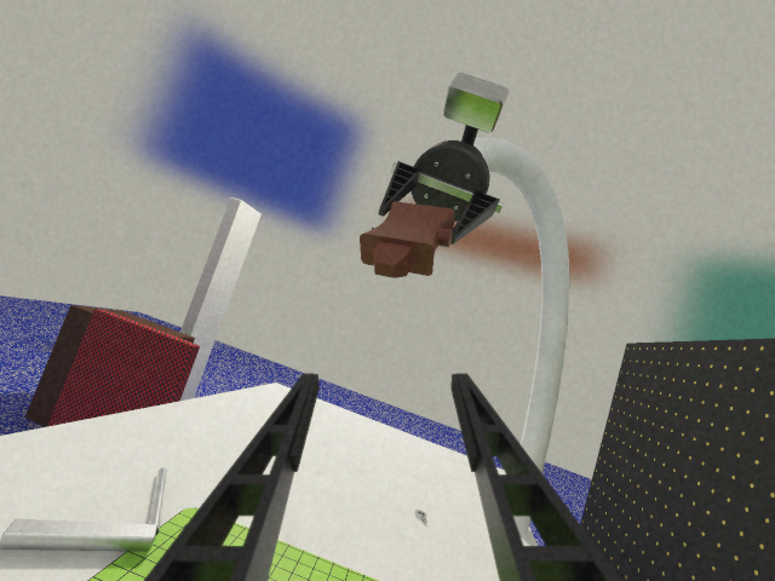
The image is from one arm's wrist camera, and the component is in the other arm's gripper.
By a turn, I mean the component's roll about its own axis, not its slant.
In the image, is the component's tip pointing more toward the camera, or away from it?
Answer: Toward
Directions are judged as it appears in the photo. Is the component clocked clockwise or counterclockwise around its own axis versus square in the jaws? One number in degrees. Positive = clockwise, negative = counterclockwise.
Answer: -15
